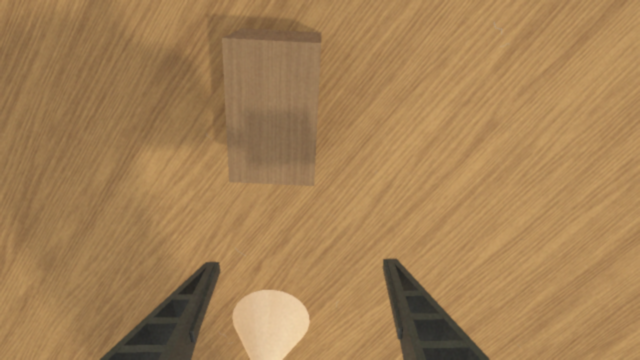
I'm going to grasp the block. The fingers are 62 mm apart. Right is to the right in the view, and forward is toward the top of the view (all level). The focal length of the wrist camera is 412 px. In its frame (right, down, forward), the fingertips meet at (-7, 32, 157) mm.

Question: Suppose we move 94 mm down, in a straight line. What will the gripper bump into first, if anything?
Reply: The block
